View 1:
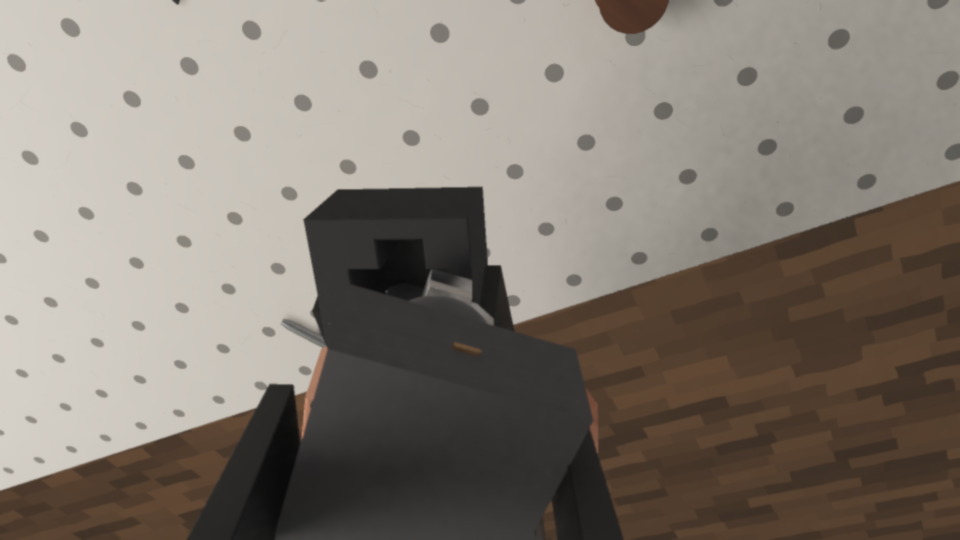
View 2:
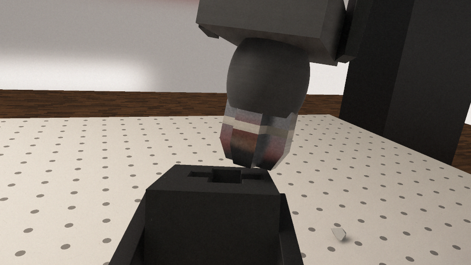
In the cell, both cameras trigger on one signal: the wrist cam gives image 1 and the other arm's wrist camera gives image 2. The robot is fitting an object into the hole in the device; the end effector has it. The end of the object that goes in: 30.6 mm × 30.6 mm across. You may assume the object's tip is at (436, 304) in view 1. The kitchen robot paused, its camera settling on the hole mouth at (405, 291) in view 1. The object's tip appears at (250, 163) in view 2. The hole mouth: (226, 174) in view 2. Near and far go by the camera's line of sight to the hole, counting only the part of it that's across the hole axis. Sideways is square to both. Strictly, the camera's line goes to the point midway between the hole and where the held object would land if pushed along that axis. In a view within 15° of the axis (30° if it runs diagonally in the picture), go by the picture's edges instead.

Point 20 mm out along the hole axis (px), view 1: (387, 323)
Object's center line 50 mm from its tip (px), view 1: (425, 415)
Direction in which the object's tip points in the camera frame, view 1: [-0.02, -0.46, 0.89]
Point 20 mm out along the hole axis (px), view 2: (228, 132)
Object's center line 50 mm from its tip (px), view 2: (273, 54)
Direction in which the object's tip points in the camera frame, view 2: [-0.20, 0.97, 0.12]
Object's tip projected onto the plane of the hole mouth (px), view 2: (249, 176)
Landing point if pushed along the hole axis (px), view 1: (440, 295)
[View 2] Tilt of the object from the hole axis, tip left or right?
Left
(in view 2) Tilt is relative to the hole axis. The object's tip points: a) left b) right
a
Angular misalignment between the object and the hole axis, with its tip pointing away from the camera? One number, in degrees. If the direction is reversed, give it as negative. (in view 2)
3
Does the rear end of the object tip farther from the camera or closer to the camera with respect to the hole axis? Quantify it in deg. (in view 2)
Closer, 3°
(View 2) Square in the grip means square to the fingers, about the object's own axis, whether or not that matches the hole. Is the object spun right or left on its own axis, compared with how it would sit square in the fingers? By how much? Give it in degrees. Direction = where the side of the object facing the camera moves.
Left, 17°
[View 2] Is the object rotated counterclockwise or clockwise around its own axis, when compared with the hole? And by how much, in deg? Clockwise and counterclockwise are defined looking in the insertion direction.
Clockwise, 23°
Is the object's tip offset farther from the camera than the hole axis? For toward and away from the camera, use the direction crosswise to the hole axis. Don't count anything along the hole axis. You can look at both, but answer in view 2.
No
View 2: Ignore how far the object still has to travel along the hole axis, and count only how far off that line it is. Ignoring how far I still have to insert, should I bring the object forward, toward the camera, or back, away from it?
I should bring it back.
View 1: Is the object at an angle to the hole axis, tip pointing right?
No
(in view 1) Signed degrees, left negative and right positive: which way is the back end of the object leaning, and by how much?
+9°
